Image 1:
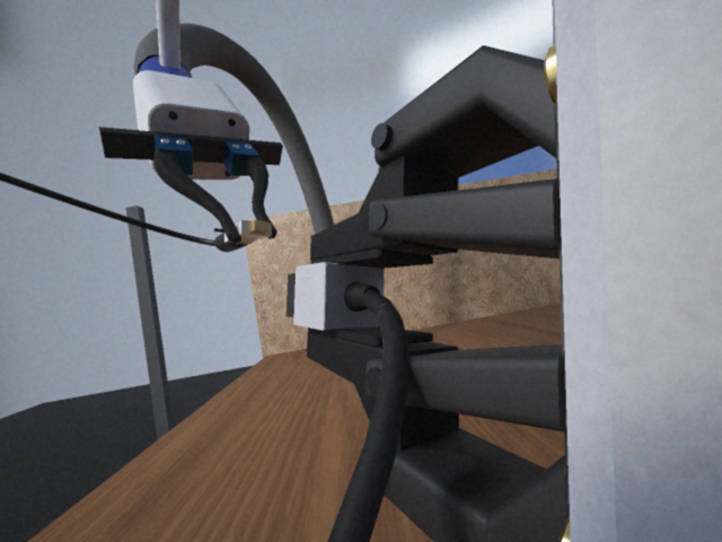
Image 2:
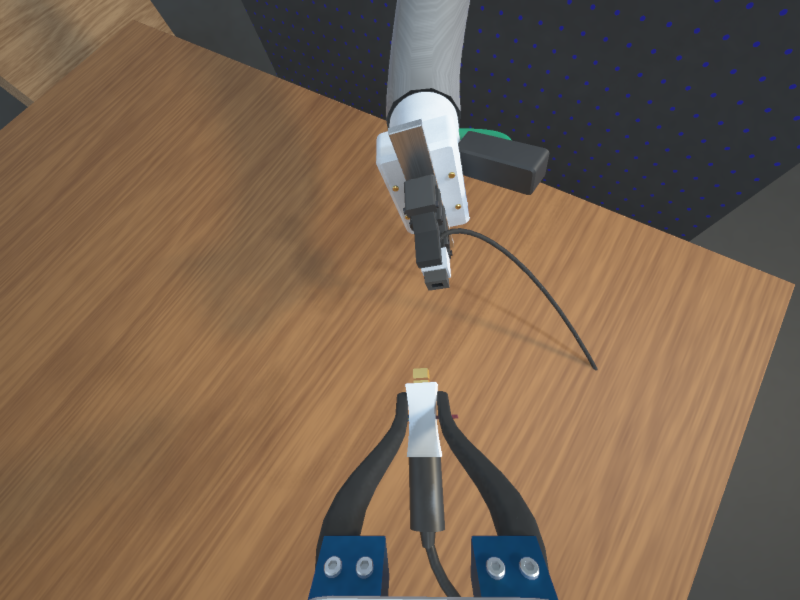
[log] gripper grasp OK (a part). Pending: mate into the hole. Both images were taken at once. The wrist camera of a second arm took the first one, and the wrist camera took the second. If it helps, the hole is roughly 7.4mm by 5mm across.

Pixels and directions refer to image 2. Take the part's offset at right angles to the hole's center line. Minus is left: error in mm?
-12.0 mm

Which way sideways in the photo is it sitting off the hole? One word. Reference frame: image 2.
left

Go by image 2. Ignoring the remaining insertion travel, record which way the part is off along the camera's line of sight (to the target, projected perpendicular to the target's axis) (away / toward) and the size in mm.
Toward, 31.0 mm

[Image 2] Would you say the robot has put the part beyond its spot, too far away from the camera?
No

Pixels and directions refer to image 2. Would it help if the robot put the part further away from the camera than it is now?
Yes
